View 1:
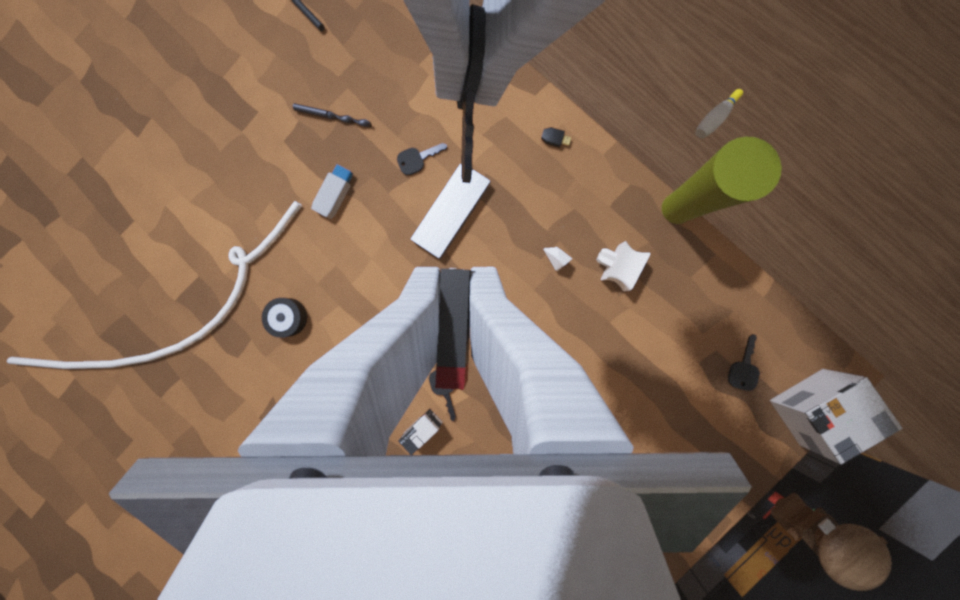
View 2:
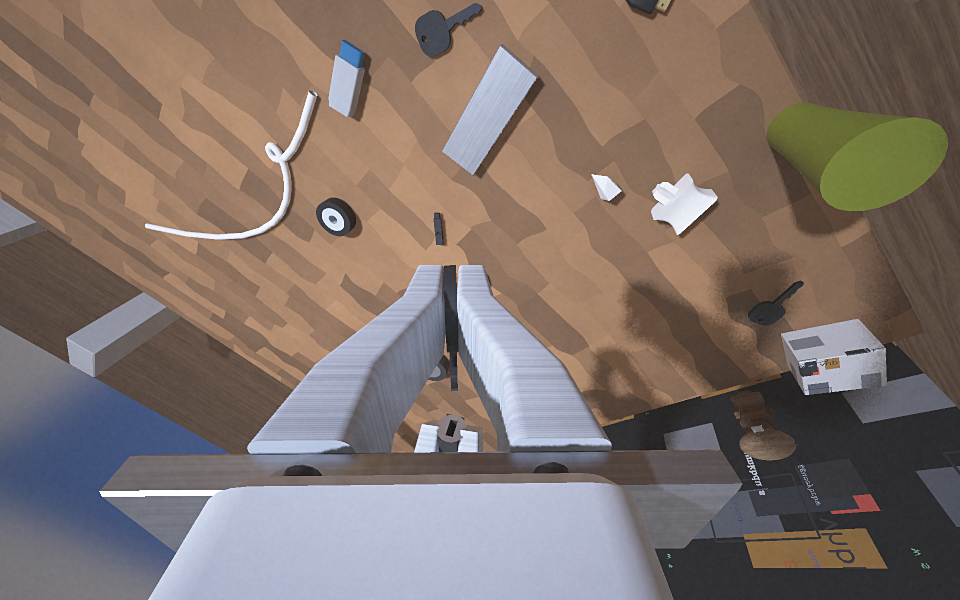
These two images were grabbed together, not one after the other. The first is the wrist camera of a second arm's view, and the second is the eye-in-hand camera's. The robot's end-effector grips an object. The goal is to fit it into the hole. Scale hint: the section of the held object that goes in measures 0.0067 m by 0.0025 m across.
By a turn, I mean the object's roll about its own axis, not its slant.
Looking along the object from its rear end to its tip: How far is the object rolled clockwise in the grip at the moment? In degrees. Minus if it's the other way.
-4
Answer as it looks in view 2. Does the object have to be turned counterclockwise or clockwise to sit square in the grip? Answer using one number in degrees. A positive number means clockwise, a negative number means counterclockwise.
4
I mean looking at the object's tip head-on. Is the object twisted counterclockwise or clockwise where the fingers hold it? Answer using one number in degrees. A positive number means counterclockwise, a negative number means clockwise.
-4
